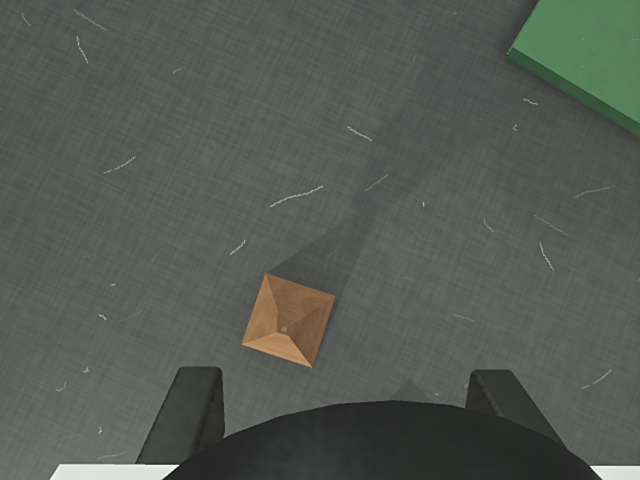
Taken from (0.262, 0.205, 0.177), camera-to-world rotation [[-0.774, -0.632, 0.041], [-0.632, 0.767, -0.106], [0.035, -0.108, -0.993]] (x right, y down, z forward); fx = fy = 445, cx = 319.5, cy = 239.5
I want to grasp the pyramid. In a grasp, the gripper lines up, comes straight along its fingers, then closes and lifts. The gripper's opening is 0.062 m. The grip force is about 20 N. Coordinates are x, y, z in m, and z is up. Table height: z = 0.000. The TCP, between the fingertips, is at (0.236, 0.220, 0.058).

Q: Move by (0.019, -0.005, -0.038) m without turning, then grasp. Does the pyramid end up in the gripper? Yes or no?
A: Yes

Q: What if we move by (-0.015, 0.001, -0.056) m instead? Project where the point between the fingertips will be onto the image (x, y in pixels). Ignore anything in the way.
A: (360, 388)

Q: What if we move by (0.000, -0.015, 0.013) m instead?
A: (391, 358)

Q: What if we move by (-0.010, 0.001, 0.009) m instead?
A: (379, 435)

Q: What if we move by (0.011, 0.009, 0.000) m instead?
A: (290, 397)

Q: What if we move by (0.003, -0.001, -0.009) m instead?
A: (336, 381)

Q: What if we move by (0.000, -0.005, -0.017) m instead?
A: (351, 369)
